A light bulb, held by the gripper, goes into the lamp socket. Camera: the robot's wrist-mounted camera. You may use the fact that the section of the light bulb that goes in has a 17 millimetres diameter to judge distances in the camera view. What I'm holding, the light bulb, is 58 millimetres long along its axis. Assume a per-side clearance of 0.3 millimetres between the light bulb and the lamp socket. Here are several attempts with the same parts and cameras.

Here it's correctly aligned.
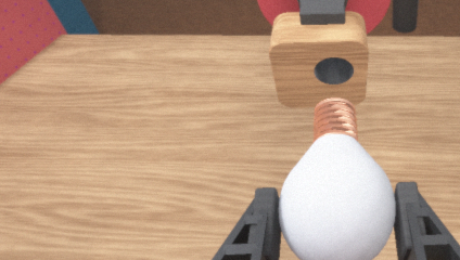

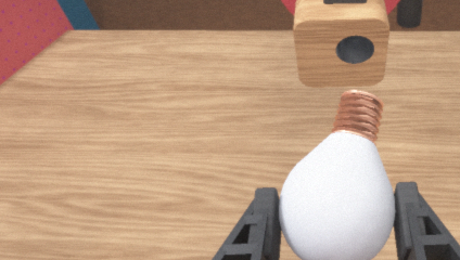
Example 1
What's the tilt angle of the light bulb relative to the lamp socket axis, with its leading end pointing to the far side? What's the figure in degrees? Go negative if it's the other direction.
-13
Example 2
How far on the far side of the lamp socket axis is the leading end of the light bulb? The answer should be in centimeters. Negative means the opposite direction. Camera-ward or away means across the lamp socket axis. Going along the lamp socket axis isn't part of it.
-0.48
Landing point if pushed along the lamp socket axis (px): x=357, y=42

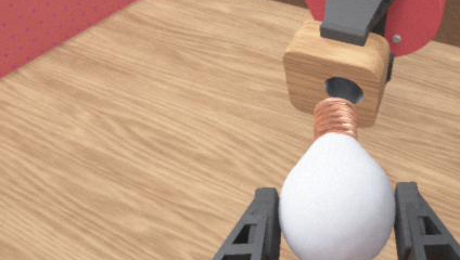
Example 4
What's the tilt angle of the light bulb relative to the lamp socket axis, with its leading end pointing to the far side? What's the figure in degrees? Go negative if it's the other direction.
7
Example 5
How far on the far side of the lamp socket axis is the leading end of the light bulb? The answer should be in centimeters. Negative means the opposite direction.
-0.18
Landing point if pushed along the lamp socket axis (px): x=343, y=88

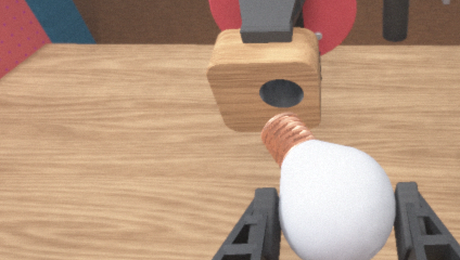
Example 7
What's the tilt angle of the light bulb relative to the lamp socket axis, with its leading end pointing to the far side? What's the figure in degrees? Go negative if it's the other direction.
10
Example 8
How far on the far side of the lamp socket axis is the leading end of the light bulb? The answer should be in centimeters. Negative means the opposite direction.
0.65
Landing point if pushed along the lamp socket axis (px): x=282, y=104
